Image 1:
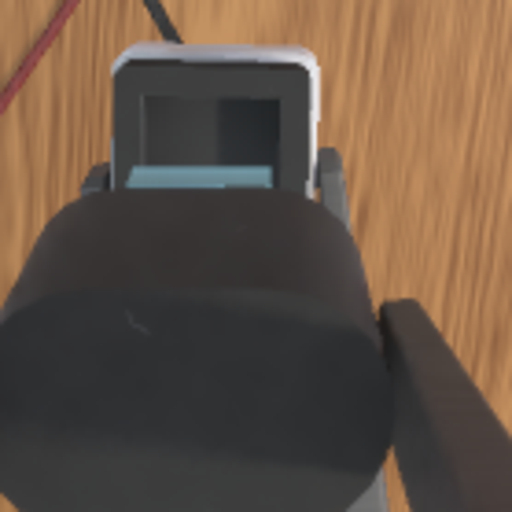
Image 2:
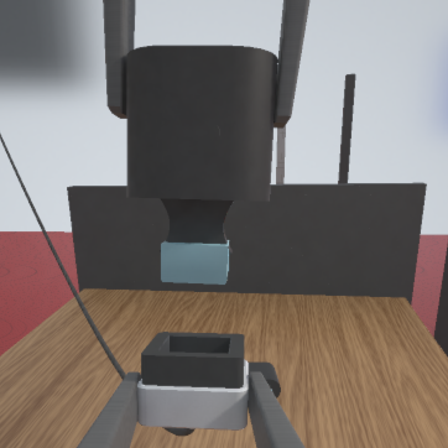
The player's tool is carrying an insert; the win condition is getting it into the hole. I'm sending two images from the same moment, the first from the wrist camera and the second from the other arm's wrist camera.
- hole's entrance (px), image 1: (209,165)
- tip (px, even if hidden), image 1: (202,230)
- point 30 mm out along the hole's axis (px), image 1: (197,203)
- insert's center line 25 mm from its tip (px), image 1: (195,283)
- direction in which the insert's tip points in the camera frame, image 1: [0.03, -0.17, 0.98]
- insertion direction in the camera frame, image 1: [0.06, -0.12, 0.99]
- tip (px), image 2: (196,278)
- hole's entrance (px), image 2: (196,343)
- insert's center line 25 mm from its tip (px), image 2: (198,202)
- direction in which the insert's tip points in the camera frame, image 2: [-0.03, 0.98, 0.21]
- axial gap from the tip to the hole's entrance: 24.0 mm
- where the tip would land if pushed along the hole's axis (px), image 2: (196,347)
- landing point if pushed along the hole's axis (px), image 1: (211,197)
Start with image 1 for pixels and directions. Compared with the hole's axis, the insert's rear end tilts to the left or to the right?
right
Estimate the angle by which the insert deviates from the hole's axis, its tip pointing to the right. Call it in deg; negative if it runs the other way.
-2
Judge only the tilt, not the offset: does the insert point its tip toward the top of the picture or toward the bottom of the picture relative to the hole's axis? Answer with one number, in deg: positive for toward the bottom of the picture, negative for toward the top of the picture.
-3
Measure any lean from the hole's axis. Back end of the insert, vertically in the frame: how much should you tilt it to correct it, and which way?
3°, up
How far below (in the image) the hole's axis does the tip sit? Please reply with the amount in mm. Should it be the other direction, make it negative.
5.6
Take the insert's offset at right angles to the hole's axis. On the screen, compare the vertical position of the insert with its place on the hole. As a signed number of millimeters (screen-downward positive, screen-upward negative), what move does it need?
-5.6 mm
